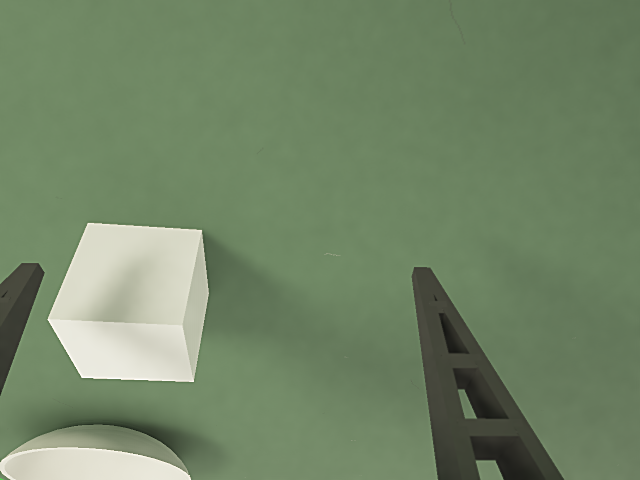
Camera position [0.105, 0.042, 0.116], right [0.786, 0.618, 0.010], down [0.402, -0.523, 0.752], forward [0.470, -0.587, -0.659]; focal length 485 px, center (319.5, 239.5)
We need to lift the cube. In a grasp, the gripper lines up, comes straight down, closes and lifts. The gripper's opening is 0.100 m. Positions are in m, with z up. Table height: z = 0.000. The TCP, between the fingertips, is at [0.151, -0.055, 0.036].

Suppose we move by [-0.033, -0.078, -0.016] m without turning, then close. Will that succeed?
No
